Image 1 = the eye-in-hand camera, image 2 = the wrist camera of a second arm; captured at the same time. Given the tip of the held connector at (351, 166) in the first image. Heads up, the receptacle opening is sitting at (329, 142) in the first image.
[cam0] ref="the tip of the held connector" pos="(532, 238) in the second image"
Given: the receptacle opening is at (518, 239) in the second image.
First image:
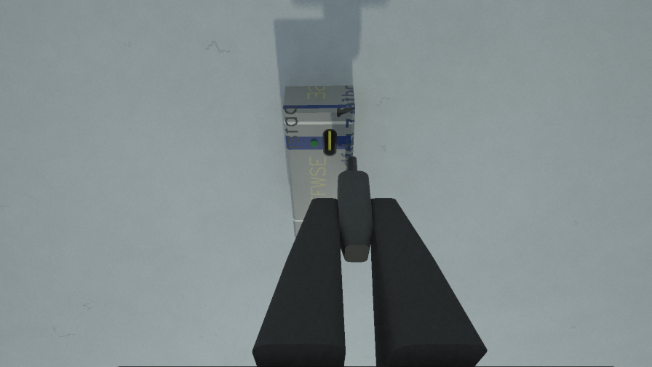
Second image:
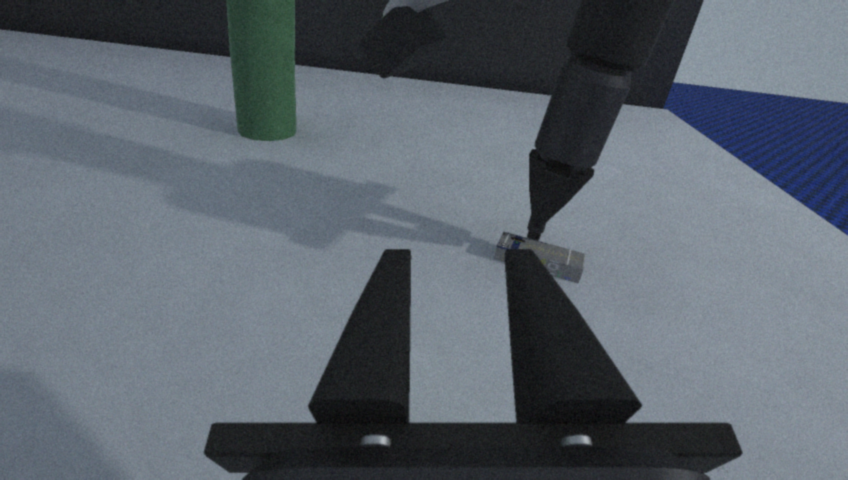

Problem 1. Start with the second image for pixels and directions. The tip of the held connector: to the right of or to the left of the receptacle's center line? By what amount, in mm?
Right, 8.9 mm

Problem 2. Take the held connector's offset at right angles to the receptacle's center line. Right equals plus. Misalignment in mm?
8.9 mm

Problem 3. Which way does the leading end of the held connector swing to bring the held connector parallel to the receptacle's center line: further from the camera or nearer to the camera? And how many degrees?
Nearer, 1°

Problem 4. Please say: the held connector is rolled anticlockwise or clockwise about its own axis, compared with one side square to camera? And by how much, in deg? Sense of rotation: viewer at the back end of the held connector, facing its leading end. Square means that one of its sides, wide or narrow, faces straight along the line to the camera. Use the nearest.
Can't tell exactly from this view: somewhere between 25° clockwise and 11° anticlockwise. I'd look again from closer, or from another side.

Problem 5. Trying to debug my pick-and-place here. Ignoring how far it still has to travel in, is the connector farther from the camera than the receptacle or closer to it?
Farther

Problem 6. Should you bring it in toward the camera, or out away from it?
In toward the camera
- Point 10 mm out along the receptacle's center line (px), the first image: (330, 167)
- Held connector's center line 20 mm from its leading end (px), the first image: (354, 219)
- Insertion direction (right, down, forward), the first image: [0.00, -0.71, 0.70]
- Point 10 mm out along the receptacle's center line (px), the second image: (521, 226)
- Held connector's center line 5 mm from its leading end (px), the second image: (534, 232)
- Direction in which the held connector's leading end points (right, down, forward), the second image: [-0.12, 0.84, 0.53]
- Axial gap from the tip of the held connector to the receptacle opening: 0.2 mm
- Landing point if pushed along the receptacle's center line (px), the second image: (532, 238)
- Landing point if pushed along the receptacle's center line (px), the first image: (351, 165)
